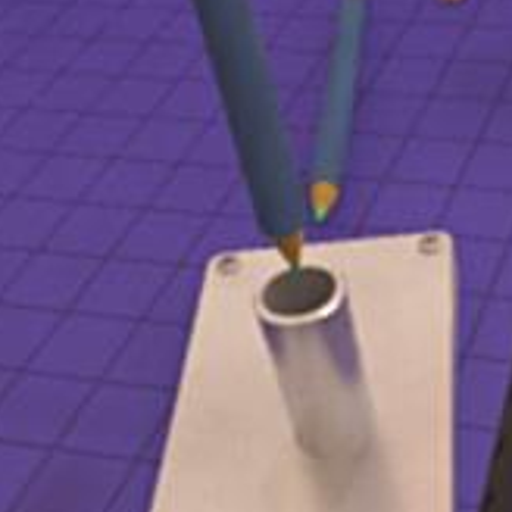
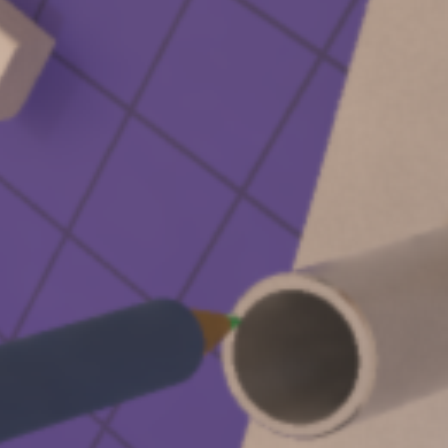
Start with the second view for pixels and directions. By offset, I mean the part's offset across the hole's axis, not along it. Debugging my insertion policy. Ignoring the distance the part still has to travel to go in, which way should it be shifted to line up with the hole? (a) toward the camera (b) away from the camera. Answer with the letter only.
b
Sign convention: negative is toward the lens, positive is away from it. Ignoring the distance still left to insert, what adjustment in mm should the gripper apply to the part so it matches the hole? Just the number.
1.5
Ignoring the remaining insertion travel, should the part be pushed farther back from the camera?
Yes.
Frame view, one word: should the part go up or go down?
down
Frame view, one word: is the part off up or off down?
up
